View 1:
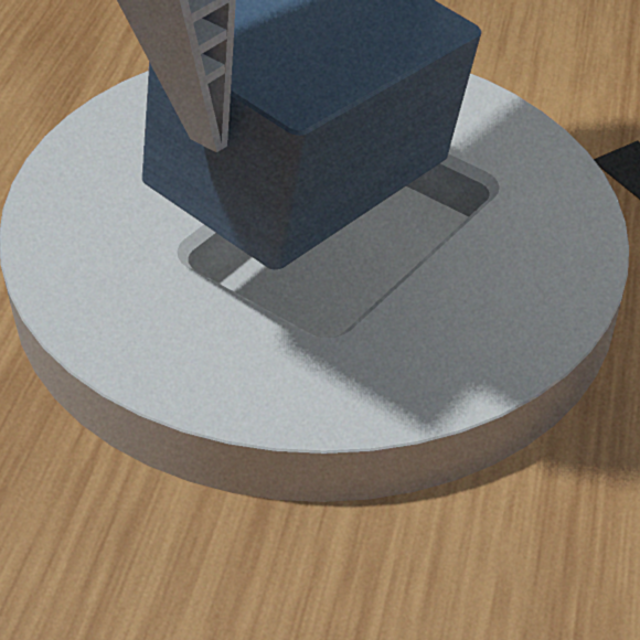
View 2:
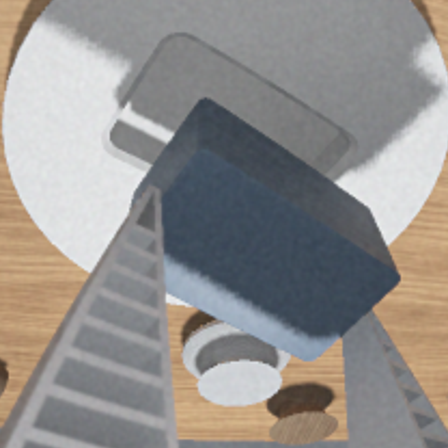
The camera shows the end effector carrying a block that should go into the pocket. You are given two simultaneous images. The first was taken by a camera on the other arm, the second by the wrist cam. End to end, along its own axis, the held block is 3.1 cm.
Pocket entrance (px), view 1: (345, 217)
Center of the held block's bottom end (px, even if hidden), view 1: (302, 168)
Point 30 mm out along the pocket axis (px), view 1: (348, 98)
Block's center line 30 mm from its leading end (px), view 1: (325, 38)
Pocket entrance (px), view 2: (232, 143)
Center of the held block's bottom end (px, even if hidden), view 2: (255, 202)
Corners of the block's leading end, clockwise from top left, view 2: (204, 96), (371, 210), (296, 288), (133, 196)
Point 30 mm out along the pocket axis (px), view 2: (238, 210)
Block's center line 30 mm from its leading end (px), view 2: (264, 270)
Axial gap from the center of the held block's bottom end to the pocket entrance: 16.4 mm
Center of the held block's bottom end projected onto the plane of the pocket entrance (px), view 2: (250, 167)
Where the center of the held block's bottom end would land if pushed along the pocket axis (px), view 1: (303, 231)

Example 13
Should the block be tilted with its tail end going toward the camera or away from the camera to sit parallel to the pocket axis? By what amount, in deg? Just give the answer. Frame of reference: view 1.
Toward, 0.8 degrees

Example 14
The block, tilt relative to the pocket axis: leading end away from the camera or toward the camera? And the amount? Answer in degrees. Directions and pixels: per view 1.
Toward, 0.8 degrees

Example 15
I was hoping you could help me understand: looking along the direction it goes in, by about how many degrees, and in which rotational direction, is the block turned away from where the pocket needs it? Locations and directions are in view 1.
1.8° clockwise

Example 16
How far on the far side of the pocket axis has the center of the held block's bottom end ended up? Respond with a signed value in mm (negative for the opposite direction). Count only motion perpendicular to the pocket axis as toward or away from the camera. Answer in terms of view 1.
-4.9

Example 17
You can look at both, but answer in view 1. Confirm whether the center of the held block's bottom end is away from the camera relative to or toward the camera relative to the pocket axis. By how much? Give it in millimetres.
Toward, 4.9 mm

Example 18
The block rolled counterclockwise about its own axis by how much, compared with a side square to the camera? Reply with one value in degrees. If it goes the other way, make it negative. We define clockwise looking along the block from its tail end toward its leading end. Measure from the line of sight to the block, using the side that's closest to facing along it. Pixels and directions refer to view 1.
-33.8

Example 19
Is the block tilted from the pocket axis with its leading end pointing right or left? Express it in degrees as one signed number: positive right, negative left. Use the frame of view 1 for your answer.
-8.5

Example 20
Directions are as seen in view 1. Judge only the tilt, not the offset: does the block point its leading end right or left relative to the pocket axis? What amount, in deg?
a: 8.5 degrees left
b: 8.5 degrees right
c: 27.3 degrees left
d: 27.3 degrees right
a

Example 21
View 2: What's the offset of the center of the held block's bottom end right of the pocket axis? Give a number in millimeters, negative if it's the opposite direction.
4.4

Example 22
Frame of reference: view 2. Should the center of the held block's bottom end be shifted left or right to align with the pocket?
Left
